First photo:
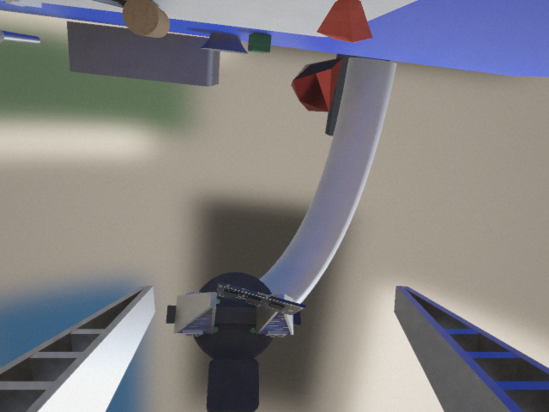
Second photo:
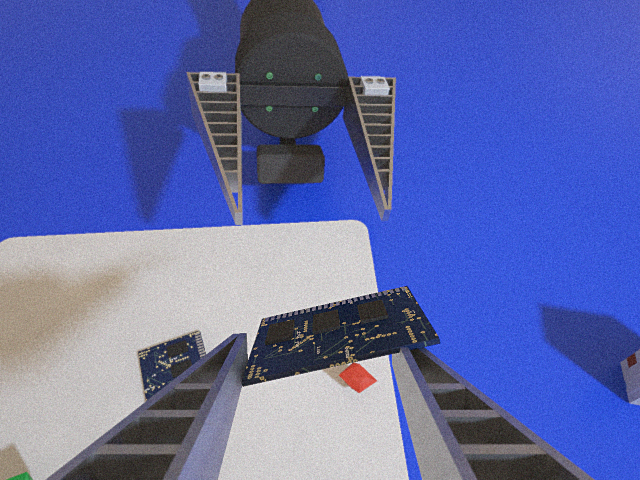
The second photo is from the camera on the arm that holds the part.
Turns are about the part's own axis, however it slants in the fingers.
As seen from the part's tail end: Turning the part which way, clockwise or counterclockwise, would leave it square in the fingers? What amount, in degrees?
13 degrees clockwise

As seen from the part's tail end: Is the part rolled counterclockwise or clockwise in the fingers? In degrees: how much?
13 degrees counterclockwise

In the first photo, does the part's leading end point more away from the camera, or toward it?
toward

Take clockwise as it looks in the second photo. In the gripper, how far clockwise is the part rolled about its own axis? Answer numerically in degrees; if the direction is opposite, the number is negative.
-13
